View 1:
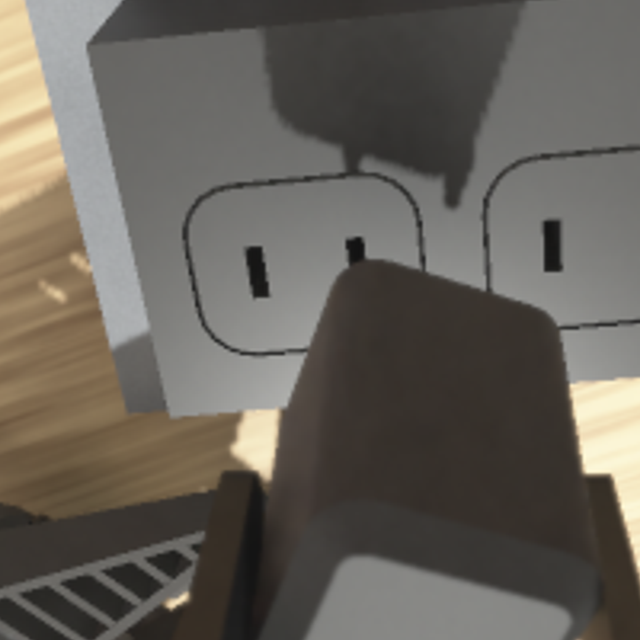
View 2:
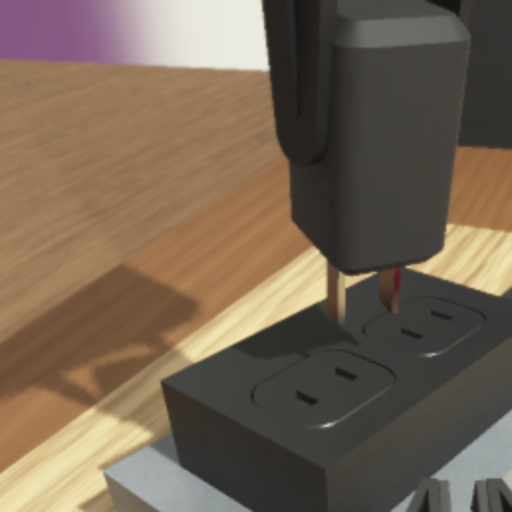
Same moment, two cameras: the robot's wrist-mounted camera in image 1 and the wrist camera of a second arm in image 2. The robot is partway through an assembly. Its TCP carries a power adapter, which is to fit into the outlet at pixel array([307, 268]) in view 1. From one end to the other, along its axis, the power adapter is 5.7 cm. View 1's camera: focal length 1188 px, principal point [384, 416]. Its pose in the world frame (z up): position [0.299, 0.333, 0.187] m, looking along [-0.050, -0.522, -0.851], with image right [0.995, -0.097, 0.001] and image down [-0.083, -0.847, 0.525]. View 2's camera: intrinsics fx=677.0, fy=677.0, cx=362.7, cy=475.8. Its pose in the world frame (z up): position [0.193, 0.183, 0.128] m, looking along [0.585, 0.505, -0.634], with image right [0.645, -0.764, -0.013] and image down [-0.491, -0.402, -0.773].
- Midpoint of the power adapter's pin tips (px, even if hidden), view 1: [415, 298]
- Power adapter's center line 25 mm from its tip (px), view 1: [414, 429]
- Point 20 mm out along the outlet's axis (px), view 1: [297, 343]
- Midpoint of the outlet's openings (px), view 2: [324, 385]
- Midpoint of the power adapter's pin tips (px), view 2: [362, 313]
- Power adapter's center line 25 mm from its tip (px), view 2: [366, 199]
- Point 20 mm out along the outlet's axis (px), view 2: [319, 299]
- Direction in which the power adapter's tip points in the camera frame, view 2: [-0.04, 0.71, 0.70]
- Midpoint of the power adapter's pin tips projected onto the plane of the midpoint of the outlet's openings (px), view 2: [362, 360]
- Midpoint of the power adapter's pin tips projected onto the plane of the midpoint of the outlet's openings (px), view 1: [412, 256]

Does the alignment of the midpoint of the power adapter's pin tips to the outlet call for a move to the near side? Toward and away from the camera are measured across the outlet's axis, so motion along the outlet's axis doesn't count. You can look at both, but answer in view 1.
No

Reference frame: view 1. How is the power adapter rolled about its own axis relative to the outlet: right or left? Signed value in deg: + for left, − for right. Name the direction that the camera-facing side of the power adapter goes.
-25

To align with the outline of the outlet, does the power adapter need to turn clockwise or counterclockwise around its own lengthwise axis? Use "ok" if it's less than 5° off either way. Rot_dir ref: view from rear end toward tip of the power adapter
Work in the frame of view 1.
Counterclockwise

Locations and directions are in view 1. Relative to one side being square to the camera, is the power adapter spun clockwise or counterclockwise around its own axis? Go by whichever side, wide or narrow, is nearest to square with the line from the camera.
Clockwise

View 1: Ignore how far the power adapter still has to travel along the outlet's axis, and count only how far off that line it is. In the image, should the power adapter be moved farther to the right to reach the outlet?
No

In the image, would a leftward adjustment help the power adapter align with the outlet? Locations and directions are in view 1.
Yes

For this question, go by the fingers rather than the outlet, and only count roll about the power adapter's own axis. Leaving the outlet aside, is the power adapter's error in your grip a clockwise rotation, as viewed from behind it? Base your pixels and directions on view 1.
Yes

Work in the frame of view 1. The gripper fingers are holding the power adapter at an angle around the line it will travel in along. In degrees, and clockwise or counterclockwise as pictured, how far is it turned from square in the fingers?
20 degrees, clockwise

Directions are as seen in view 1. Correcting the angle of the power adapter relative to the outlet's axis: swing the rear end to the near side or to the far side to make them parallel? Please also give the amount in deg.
Near side, 6°

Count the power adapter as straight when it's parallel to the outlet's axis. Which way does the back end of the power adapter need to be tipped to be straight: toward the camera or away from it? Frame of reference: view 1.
The back end needs to be tipped toward the camera.

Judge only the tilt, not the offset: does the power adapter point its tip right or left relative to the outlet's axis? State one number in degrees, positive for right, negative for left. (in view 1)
+1
